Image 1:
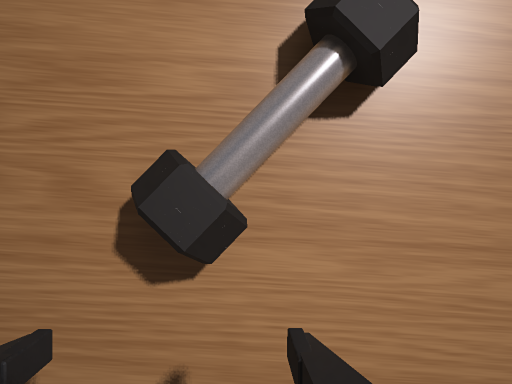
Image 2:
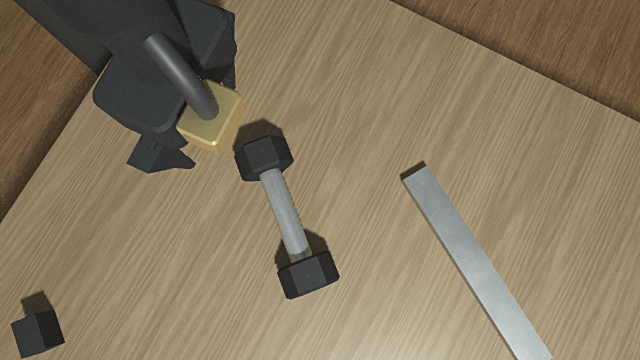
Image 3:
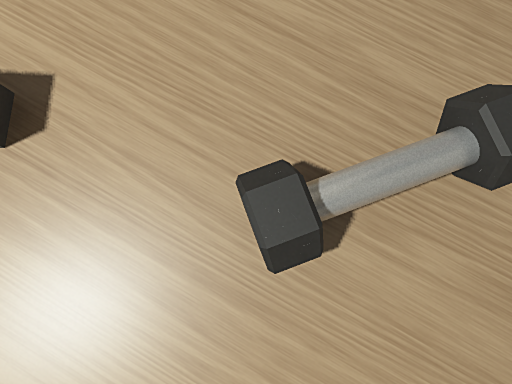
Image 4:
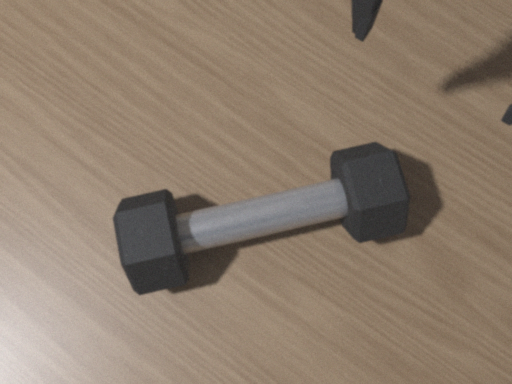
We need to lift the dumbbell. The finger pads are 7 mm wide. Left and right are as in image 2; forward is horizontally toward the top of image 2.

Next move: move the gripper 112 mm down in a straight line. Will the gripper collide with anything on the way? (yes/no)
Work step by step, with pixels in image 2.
Path of the gripper's tip: [210, 124] to [231, 154]
Height above the table: 107 mm to -5 mm
After 108 mm, a finger hits the table at [219, 184].
Answer: yes
